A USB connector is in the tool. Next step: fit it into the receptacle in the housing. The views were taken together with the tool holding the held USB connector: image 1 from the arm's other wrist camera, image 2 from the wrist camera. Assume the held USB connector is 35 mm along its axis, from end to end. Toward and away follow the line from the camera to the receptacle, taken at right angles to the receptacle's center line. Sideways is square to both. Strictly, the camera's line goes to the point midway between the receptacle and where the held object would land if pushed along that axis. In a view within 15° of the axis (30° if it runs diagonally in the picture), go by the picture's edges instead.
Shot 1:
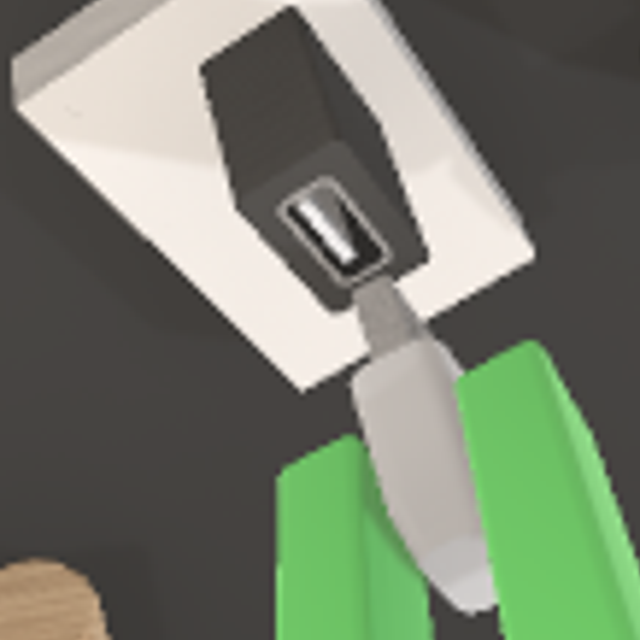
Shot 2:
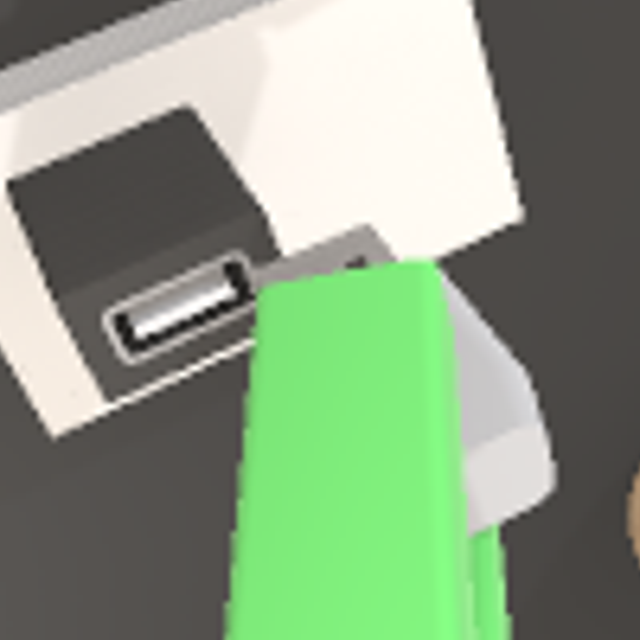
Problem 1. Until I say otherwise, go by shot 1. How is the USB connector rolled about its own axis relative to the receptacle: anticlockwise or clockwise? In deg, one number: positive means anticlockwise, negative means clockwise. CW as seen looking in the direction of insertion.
-2

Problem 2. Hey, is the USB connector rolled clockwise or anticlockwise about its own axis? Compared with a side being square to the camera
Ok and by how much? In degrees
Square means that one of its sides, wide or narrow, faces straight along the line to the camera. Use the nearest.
13° anticlockwise

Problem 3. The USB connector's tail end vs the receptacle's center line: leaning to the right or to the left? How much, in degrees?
0°

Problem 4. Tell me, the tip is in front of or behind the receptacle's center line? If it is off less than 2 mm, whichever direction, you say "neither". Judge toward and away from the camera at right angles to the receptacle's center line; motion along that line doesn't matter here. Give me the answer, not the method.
behind

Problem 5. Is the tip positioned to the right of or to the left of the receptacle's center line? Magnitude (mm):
3 mm right

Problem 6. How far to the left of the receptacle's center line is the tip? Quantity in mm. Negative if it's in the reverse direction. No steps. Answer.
-3
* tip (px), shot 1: (392, 314)
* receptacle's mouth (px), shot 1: (336, 233)
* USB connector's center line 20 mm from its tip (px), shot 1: (438, 450)
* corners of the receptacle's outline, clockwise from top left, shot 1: (282, 208), (326, 180), (387, 256), (345, 281)
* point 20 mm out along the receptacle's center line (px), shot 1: (380, 371)
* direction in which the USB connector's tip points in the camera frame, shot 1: [-0.22, -0.78, 0.59]
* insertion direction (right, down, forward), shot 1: [-0.22, -0.78, 0.59]
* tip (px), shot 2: (315, 264)
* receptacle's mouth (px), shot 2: (184, 307)
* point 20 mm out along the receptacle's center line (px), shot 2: (252, 431)
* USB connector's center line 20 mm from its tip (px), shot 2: (397, 382)
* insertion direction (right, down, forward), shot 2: [-0.43, -0.54, 0.72]
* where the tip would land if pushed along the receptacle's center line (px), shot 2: (309, 256)
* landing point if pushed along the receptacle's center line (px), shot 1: (388, 303)

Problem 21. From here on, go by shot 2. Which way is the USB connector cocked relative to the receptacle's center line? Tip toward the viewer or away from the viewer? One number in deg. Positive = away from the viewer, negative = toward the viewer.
0
